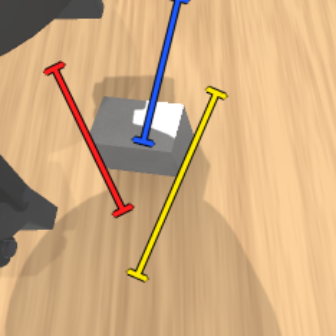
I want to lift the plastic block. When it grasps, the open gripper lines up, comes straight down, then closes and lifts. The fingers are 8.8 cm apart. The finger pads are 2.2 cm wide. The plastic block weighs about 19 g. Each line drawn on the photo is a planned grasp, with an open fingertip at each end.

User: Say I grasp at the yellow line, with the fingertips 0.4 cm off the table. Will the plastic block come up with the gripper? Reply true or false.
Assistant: true
